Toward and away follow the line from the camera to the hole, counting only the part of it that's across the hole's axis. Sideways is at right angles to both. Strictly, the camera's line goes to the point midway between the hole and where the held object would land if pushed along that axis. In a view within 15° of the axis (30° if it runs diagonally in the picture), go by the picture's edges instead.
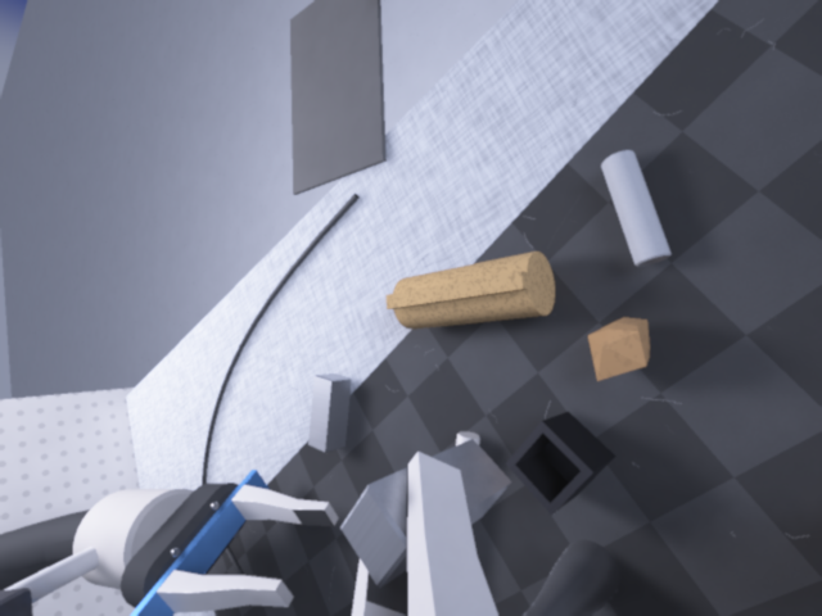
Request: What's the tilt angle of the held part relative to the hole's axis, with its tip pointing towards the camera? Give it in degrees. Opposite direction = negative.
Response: 2
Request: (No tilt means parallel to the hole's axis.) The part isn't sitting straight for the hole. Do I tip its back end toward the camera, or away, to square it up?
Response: Toward
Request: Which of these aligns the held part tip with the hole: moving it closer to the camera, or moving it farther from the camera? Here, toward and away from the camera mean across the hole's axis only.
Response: Farther
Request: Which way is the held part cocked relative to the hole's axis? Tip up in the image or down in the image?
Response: Up
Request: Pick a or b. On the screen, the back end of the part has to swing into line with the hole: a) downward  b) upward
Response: b
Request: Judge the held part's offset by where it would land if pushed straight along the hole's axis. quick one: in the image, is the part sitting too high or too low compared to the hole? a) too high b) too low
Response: a
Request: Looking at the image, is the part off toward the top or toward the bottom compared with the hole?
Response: It's off toward the top of the image.
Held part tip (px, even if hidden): (478, 476)
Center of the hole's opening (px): (546, 467)
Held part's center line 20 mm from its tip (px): (441, 498)
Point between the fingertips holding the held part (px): (410, 497)
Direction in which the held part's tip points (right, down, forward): [0.65, -0.03, 0.76]
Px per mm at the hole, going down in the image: 2.6
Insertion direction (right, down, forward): [0.64, 0.03, 0.77]
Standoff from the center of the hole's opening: 55.9 mm
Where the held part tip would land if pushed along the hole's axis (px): (550, 443)
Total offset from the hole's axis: 10.5 mm
